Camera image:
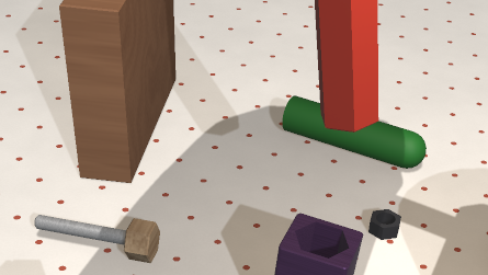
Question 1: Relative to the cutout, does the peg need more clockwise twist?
No.
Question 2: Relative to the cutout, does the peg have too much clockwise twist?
Yes.
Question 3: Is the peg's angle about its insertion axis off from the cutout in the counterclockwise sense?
No.
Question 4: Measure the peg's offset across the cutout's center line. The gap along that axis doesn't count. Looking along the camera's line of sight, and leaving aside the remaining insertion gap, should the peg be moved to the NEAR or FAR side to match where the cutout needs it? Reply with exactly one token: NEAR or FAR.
NEAR
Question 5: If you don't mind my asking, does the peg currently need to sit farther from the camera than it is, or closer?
closer
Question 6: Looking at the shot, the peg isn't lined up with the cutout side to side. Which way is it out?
Right
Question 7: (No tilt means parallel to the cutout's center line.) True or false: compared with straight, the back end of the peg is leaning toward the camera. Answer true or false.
false
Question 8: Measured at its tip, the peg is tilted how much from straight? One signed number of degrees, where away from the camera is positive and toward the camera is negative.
-2°
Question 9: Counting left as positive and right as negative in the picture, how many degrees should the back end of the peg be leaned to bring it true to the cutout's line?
-12°
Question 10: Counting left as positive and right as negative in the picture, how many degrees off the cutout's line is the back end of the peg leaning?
12°
